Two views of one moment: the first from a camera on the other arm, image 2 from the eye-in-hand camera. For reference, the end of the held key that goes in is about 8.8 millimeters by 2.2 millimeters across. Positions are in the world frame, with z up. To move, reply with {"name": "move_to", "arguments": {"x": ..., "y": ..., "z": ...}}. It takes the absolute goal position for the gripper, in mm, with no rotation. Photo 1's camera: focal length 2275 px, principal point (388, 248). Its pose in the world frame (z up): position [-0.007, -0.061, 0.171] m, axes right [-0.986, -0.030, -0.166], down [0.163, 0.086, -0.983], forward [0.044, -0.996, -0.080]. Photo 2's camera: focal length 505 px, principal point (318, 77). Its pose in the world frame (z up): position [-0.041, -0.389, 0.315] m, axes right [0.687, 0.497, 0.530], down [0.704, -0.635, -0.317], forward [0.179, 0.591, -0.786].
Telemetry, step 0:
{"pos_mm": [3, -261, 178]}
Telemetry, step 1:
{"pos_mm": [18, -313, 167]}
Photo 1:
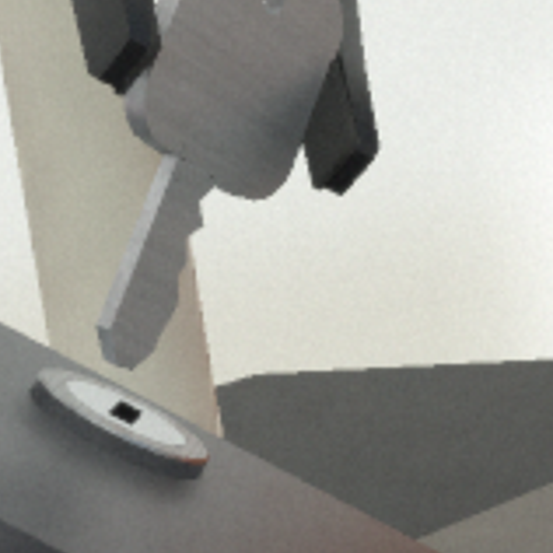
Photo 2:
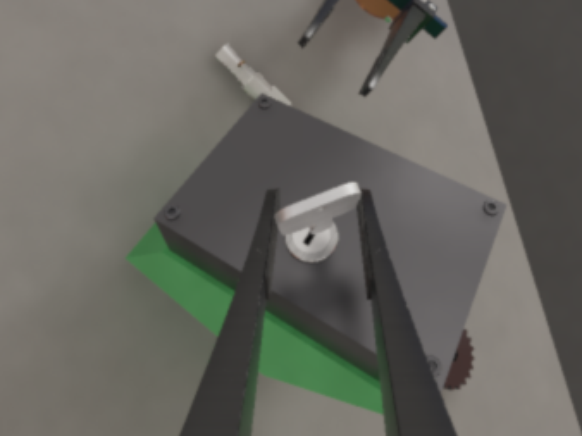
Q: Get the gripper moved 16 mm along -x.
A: {"name": "move_to", "arguments": {"x": 2, "y": -313, "z": 167}}

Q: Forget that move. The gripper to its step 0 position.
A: {"name": "move_to", "arguments": {"x": 3, "y": -261, "z": 178}}
